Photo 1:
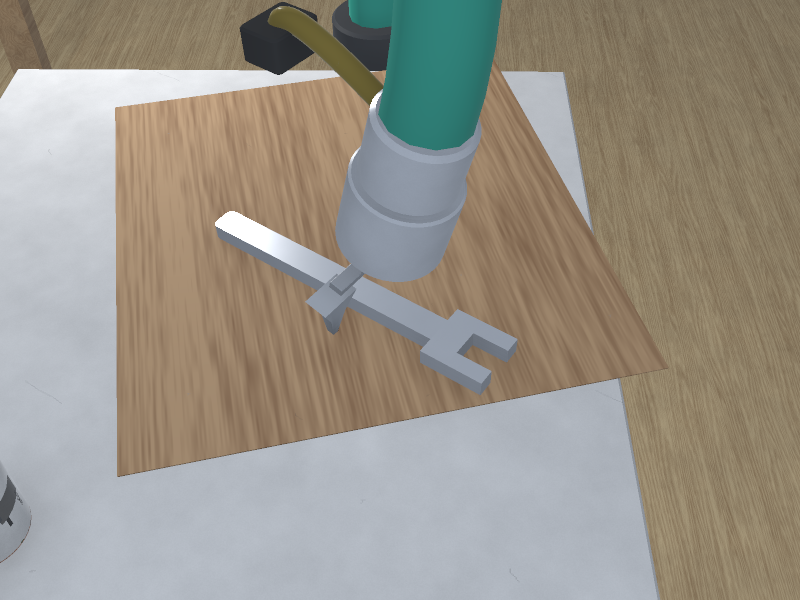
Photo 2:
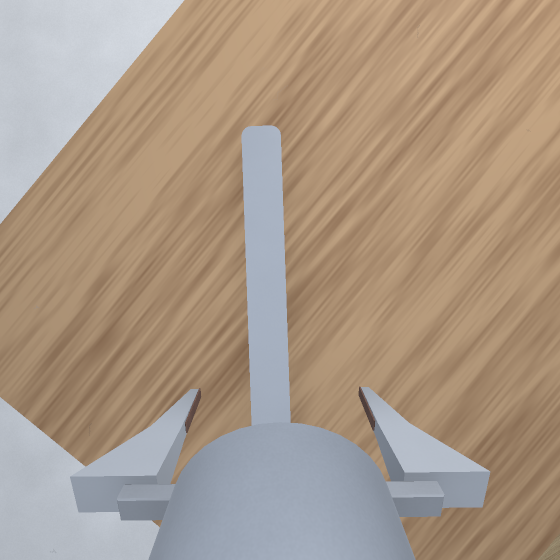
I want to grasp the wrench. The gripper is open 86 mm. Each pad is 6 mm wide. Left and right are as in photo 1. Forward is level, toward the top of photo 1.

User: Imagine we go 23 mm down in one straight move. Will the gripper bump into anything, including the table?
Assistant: Yes.
